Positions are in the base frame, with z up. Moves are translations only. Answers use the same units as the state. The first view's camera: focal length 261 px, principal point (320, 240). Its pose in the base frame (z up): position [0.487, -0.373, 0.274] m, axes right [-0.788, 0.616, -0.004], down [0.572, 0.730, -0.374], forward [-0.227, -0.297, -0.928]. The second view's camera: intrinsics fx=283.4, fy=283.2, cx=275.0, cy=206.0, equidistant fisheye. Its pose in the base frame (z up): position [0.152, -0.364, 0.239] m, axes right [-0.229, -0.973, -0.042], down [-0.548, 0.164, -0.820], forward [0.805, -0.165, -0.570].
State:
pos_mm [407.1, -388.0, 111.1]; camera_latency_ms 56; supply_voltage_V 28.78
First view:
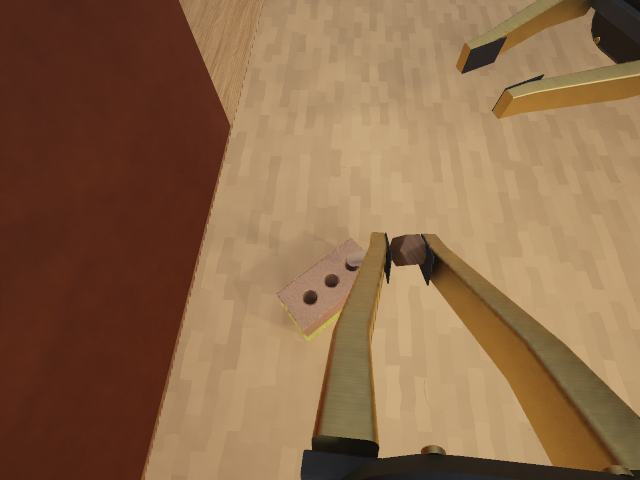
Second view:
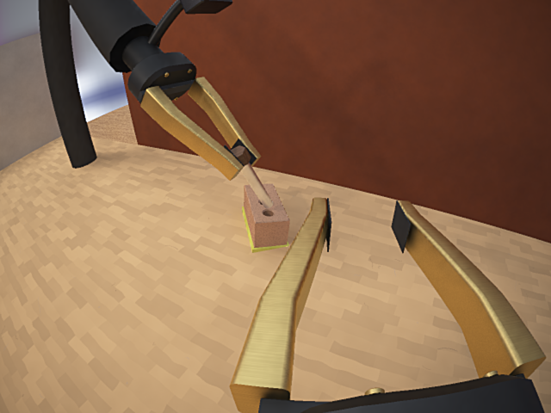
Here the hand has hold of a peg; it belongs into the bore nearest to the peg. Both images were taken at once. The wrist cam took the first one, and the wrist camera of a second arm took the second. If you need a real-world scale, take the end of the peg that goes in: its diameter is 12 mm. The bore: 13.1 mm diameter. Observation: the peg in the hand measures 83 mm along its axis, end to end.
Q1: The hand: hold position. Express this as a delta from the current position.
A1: [0.0, 0.0, 0.0]
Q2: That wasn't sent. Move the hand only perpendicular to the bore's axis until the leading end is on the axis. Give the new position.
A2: [407.0, -388.3, 111.1]
